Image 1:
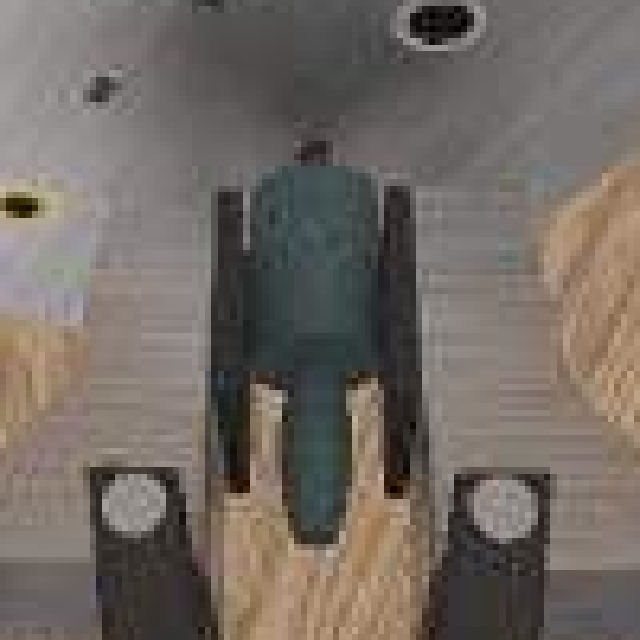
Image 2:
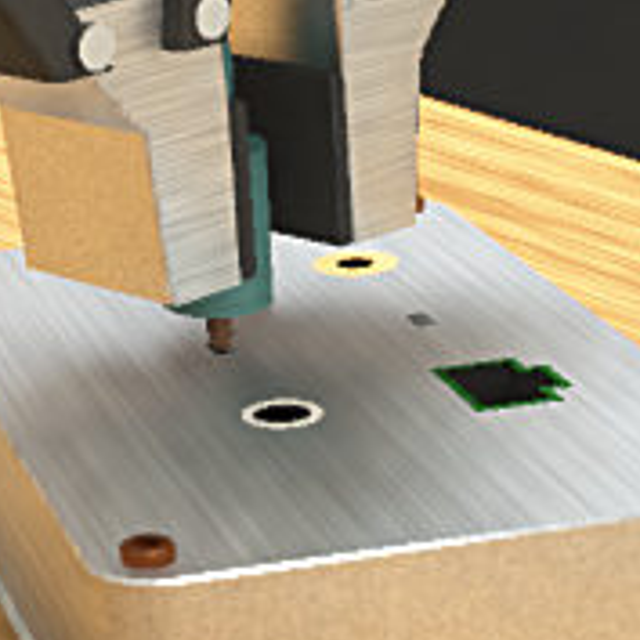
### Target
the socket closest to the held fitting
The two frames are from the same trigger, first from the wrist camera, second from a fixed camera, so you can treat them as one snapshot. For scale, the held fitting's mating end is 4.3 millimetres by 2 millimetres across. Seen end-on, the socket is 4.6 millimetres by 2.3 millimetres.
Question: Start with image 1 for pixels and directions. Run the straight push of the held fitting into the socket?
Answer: Yes. It's lined up and straight, so guide it straight in.

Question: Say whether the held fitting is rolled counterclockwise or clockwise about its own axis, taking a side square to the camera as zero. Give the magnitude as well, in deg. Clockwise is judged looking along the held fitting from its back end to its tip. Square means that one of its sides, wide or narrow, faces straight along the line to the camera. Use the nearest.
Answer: Hard to tell from this view: probably between 38° clockwise and 22° counterclockwise. I'd look again from closer, or from another side.

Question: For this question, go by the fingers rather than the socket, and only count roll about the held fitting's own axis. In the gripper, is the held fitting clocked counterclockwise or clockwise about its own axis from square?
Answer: Clockwise
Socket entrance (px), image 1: [313, 153]
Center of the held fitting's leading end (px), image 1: [313, 155]
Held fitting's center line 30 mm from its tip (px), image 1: [315, 453]
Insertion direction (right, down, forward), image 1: [0.04, -0.80, 0.60]
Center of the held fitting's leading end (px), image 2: [220, 345]
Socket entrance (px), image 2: [220, 347]
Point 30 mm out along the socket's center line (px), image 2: [202, 73]
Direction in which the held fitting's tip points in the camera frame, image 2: [0.10, 0.97, 0.24]
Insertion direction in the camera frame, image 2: [0.10, 0.97, 0.24]
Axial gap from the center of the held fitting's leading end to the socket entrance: 0.2 mm
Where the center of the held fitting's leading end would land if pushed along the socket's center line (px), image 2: [220, 347]
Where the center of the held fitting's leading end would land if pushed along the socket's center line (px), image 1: [313, 153]
